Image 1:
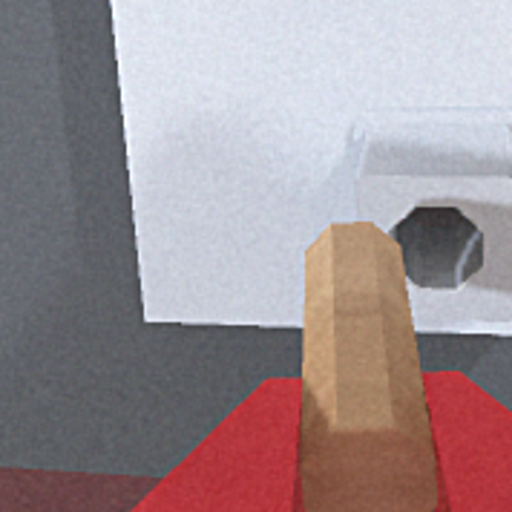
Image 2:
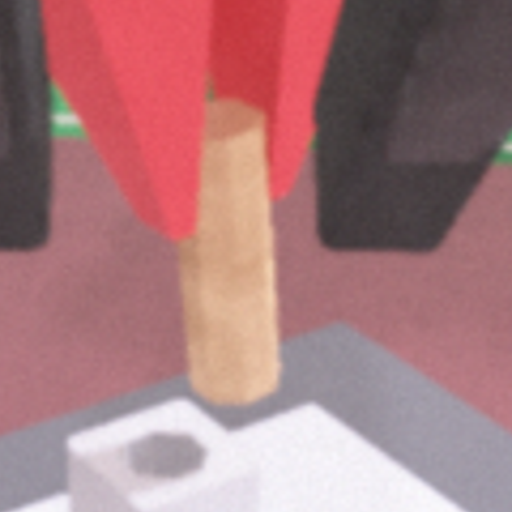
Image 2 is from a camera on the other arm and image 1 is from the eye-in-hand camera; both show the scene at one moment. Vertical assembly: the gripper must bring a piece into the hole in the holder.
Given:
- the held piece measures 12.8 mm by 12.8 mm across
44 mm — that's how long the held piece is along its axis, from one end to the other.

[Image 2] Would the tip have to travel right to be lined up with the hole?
no
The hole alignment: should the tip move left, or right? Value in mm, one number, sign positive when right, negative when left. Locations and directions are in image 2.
-10.7
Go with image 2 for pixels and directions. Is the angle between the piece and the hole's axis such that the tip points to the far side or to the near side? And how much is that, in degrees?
4° to the far side
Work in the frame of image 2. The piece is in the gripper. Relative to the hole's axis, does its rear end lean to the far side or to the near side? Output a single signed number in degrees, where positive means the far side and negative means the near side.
-4
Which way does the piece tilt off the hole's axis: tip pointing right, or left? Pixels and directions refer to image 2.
right
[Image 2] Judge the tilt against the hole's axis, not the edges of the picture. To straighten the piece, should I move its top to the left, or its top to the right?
Top to the right
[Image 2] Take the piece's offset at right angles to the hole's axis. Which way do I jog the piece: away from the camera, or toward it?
toward
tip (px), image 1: (353, 265)
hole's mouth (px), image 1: (436, 249)
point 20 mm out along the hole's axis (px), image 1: (434, 322)
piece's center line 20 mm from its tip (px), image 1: (359, 346)
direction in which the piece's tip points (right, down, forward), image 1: [0.06, -0.28, 0.96]
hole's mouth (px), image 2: (164, 452)
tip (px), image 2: (235, 378)
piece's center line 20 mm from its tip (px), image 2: (226, 267)
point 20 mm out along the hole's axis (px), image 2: (165, 340)
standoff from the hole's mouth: 11.4 mm
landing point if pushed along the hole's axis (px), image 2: (232, 441)
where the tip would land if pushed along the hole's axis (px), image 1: (360, 228)
